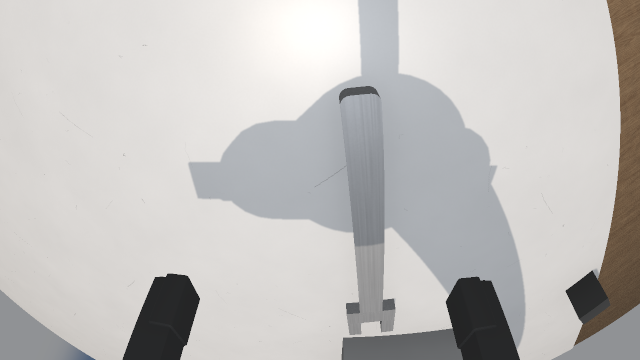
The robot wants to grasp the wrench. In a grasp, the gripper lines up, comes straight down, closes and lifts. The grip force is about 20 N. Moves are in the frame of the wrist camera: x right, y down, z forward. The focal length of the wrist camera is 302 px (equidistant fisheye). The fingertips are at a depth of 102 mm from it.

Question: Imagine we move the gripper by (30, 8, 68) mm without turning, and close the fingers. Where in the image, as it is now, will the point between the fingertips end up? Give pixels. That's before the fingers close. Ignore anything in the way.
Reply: (373, 264)

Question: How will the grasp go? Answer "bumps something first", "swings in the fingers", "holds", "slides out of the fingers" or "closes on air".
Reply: holds

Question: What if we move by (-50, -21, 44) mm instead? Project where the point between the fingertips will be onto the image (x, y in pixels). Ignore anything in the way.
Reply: (223, 220)

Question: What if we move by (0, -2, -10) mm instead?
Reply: (323, 300)

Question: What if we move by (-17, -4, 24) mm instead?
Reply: (282, 265)
